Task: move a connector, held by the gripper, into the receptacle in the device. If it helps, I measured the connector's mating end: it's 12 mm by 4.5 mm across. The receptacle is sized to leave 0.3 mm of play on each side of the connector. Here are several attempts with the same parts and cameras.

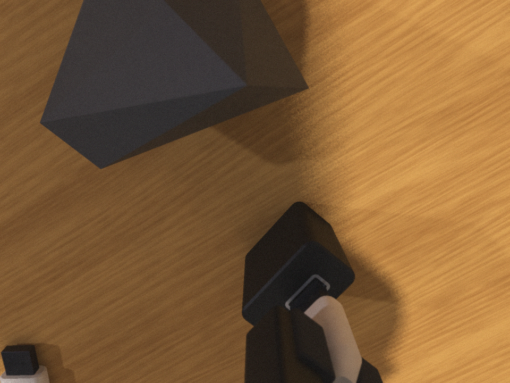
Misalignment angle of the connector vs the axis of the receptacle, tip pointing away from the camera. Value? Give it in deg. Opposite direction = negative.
0
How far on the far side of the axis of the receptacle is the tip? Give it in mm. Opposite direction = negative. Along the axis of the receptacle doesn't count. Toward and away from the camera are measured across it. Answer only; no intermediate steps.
0
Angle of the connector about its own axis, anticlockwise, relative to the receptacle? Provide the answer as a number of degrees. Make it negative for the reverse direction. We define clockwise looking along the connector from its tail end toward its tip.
0
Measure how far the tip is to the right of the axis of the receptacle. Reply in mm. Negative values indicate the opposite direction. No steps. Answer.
0
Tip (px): (308, 297)
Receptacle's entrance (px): (307, 295)
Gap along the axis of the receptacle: 1 mm

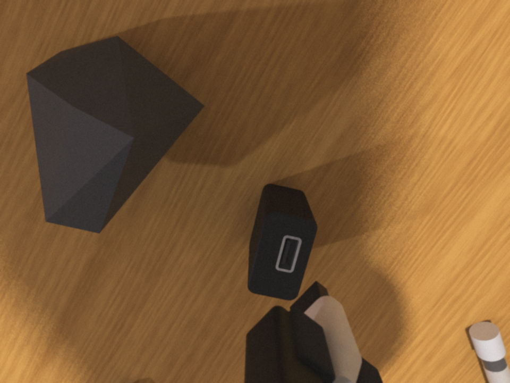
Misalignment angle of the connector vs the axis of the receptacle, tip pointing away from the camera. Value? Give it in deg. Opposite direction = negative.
0
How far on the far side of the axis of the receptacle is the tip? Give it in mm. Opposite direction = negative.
2
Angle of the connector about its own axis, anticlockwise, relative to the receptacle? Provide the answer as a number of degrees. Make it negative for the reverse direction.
-27
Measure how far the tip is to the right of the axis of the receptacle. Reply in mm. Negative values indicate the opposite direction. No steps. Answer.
3
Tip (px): (308, 297)
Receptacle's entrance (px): (288, 254)
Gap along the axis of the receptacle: 29 mm

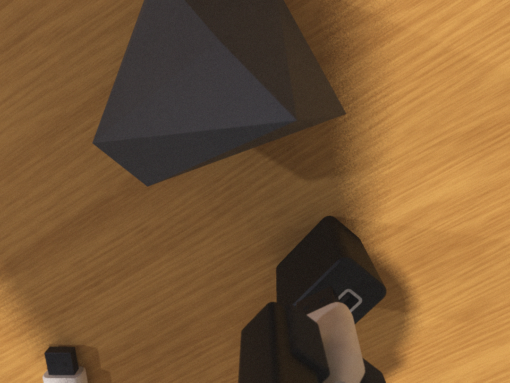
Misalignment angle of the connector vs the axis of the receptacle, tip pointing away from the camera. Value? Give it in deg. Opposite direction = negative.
1
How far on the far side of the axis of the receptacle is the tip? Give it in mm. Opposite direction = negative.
-9
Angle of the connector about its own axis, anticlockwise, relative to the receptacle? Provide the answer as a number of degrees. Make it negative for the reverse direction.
-18
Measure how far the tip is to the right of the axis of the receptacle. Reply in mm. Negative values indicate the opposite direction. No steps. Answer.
-6
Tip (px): (317, 299)
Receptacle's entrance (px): (340, 308)
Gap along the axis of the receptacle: 6 mm

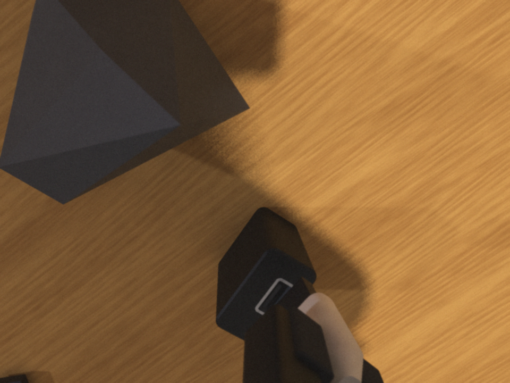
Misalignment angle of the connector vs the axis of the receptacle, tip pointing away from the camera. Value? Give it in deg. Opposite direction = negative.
-3
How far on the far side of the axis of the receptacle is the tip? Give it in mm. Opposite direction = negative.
-6
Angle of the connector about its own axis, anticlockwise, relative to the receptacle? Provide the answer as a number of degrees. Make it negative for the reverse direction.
-6
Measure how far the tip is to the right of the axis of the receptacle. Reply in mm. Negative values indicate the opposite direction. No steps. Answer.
6
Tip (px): (293, 294)
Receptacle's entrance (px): (274, 298)
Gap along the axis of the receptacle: 9 mm

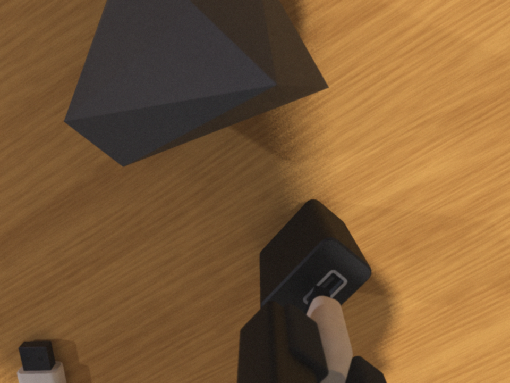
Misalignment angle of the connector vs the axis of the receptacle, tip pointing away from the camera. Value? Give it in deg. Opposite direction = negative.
5
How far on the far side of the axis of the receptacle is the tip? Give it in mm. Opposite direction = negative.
1
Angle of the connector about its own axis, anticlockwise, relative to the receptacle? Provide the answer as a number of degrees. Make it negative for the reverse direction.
22
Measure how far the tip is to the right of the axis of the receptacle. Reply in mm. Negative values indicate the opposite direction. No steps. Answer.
-4
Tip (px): (315, 304)
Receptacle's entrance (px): (324, 290)
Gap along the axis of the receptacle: 4 mm

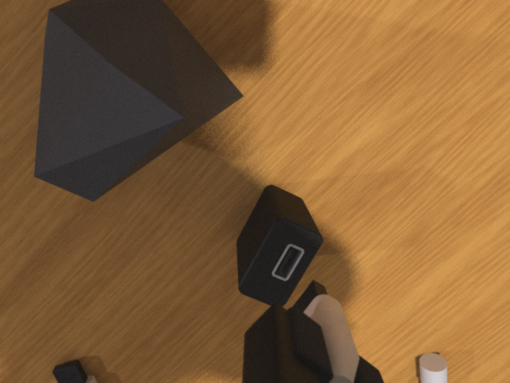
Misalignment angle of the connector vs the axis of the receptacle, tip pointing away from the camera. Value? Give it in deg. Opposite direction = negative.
3
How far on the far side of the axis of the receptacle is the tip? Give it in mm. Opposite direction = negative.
-2
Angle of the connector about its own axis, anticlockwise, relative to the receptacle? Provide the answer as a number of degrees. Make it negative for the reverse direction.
-6
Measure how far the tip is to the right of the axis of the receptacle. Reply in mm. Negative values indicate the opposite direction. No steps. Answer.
3
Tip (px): (307, 297)
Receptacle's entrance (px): (287, 262)
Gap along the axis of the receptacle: 26 mm
